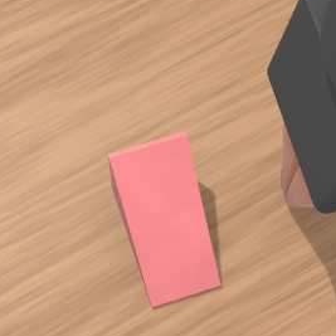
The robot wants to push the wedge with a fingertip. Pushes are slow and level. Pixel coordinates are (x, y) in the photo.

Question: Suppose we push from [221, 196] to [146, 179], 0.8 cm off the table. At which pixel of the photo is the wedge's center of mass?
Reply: [160, 209]

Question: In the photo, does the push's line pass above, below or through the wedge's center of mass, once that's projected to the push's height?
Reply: Above it

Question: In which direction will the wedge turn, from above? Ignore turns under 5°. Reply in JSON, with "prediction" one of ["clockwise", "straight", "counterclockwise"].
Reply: {"prediction": "counterclockwise"}
